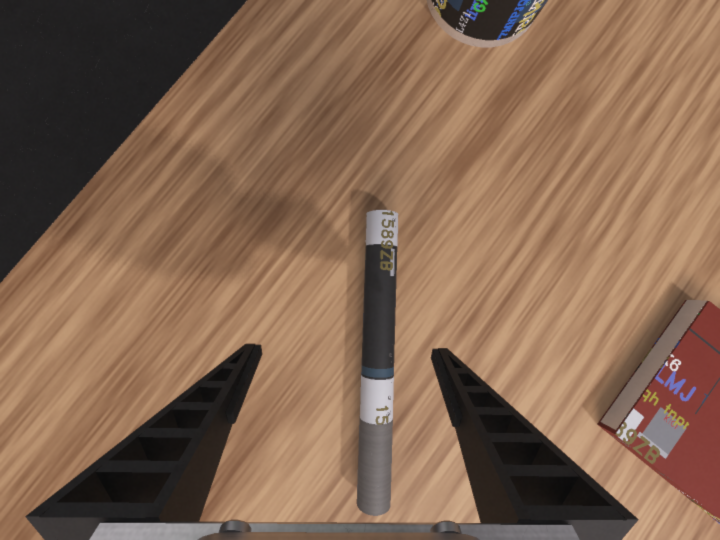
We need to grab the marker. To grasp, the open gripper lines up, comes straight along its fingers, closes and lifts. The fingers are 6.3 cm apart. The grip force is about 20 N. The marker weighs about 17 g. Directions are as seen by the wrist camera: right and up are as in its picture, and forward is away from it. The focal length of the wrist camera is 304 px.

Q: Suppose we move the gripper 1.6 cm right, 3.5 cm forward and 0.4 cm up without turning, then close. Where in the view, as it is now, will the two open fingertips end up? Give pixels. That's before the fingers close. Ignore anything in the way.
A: [317, 320] and [446, 324]

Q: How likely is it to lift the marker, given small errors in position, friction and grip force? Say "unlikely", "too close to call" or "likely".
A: likely

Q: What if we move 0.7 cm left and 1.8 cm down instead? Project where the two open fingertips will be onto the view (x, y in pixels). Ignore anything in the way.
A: [243, 396] and [412, 399]

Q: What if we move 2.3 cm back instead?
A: [236, 369] and [449, 374]

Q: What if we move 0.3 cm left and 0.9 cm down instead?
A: [255, 374] and [424, 377]

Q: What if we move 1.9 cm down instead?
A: [262, 400] and [431, 403]
